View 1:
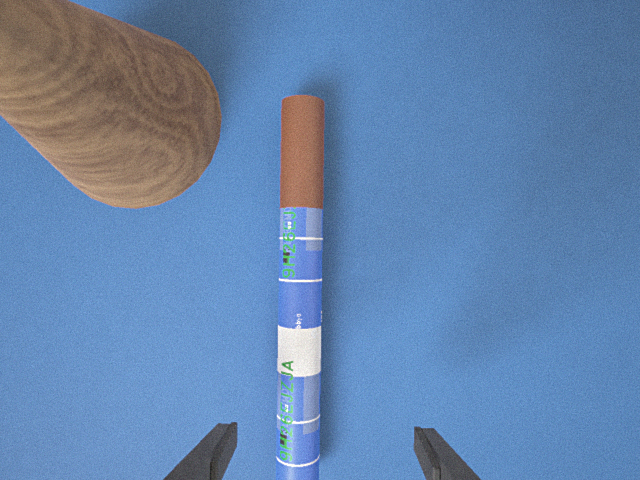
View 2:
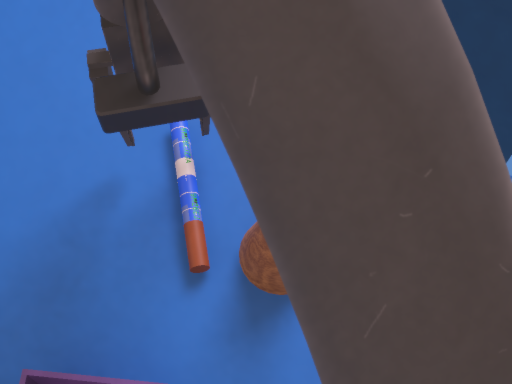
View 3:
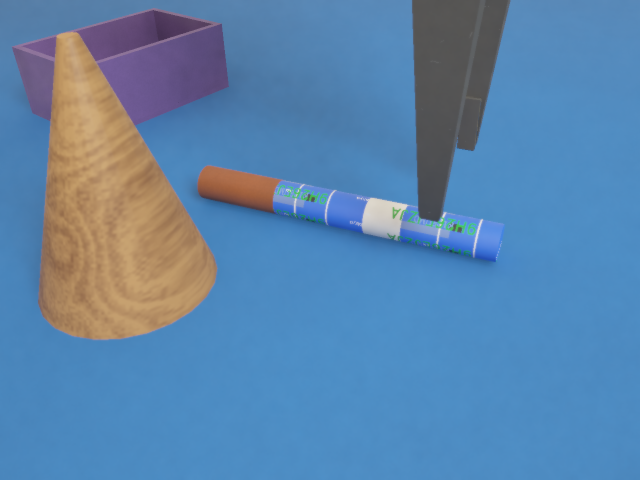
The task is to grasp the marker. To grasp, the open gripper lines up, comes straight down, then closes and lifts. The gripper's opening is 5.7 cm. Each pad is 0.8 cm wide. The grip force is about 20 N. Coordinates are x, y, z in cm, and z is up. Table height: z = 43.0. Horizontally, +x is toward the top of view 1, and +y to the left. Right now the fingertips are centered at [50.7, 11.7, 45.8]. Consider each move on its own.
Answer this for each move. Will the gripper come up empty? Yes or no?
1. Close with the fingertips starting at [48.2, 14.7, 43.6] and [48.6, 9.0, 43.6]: No
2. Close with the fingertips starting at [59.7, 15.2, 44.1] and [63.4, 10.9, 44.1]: Yes
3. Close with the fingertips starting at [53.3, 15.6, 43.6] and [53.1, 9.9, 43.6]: No
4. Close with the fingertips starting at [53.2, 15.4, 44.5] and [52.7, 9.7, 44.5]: Yes
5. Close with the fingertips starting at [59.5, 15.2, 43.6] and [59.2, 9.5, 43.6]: No
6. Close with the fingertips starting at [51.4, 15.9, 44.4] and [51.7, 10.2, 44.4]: Yes
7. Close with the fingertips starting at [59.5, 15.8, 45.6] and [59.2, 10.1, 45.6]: Yes
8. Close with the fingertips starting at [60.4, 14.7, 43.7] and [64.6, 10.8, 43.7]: Yes
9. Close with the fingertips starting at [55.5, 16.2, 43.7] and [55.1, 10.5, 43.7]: No
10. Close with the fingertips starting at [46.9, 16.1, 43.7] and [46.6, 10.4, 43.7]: Yes
